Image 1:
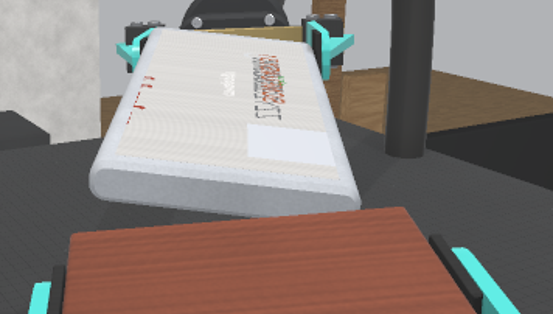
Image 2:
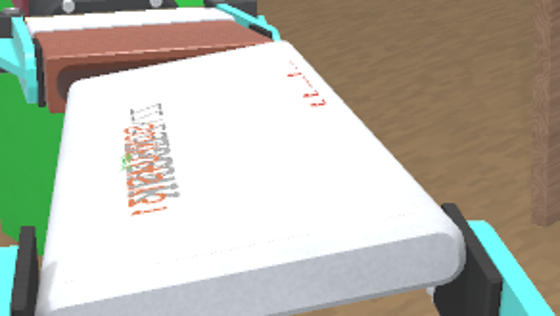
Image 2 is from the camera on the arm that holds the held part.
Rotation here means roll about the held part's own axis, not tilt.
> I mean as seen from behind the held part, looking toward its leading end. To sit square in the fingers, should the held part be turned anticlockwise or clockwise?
Clockwise
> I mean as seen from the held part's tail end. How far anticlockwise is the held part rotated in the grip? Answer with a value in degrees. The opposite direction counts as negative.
9
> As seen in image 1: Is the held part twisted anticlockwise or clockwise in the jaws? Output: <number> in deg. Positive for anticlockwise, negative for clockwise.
-9
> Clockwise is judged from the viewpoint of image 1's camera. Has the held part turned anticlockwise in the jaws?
No
